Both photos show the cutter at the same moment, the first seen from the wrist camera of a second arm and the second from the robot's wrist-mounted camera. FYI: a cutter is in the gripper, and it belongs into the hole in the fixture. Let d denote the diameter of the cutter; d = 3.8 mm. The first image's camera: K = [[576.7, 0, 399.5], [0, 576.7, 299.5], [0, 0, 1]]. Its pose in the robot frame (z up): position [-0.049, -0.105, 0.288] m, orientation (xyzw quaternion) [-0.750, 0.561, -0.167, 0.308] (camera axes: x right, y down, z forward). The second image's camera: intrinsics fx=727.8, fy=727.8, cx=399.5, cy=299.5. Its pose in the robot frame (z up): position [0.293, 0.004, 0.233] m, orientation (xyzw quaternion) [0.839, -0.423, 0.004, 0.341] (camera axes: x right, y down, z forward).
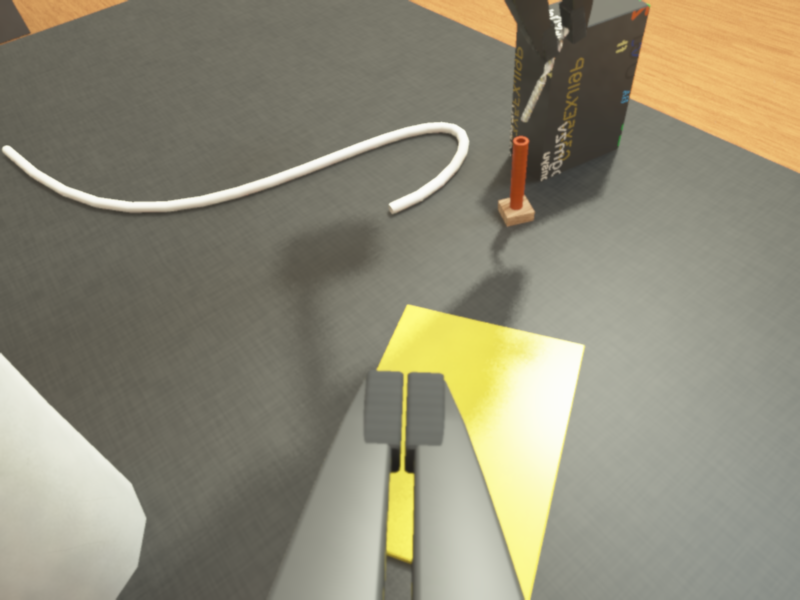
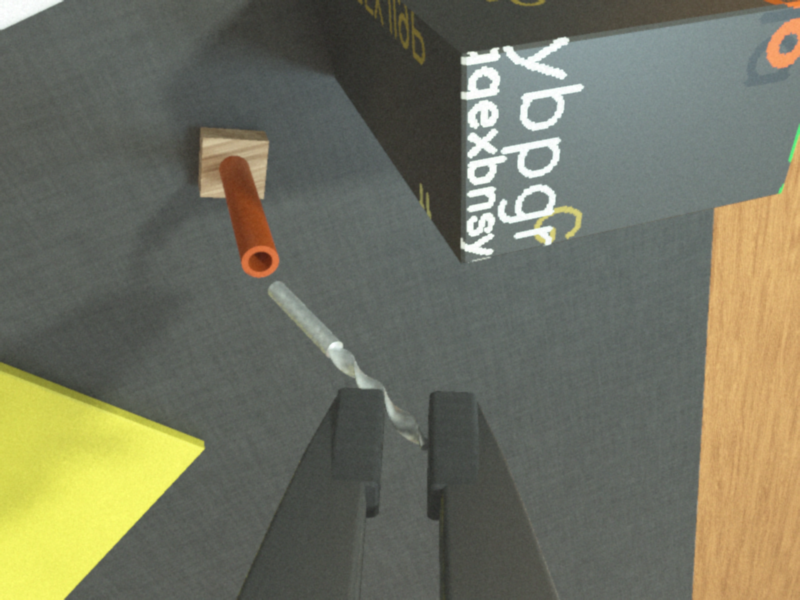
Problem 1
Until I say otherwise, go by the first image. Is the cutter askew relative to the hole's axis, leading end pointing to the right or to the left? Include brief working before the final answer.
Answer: Leading end at (523, 120)
50 mm back along its center line: (565, 29)
If it were straight, that would be at (530, 29)
The difference has a component of 35.1 px to the right
At about 2.11 px/mm, that's 35.1 / 2.11 = 16.6 mm
Its tail end leans asin(16.6 / 50) = 19° that way, so its leading end points to the left
Answer: left
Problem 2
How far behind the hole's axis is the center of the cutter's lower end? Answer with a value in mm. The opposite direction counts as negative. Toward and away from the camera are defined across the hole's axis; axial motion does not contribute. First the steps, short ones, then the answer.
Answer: The first image: leading end at (523, 120), hole at (521, 140)
The second image: leading end at (275, 287), hole at (260, 261)
Let g be the gap along the axis, d the offset away from the first image's camera, and s the offset to the right in the first image
s ≈ 0.7 mm
In the first image it looks 10.7 mm out along the axis: 0.83 g + 0.56 d = 10.7
In the second image it looks 6.1 mm out along the axis: 0.55 g - 0.64 d + 0.54 s = 6.1
Solving: g = 12.0 mm, d = 1.4 mm
Answer: +1.4
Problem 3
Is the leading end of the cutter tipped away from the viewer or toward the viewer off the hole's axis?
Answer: toward
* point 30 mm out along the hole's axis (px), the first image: (524, 91)
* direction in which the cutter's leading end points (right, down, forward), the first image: [-0.26, 0.68, 0.69]
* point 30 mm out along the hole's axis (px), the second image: (283, 344)
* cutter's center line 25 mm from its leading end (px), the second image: (341, 357)
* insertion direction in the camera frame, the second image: [-0.30, -0.57, 0.77]
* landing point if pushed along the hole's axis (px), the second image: (266, 258)
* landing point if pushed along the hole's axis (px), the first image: (522, 139)
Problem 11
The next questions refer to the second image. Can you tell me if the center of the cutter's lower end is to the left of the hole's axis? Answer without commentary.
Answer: no
